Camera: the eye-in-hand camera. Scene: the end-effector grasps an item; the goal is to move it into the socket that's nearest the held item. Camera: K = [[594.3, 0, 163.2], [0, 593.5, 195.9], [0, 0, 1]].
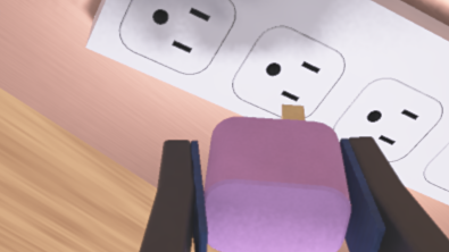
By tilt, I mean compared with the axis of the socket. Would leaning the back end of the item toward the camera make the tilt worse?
Yes

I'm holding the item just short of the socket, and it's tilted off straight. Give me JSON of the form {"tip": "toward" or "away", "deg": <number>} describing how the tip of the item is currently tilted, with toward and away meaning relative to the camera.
{"tip": "away", "deg": 5}

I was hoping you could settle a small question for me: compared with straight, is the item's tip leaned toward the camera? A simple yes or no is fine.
No

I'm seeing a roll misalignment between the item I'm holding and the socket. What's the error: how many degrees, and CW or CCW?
26° CCW

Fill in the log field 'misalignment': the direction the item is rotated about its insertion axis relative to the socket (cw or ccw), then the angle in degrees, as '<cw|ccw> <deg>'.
ccw 26

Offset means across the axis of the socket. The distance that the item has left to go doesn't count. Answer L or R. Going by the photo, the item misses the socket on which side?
L

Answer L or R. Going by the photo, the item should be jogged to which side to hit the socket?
R

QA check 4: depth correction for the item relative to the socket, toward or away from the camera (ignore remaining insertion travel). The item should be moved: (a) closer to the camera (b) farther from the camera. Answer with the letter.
b

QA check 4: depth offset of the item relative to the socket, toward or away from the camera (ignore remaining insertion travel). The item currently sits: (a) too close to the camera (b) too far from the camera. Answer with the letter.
a

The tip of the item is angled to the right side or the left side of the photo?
It is angled to the right side.

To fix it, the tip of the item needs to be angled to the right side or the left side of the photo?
It needs to be angled to the left side.
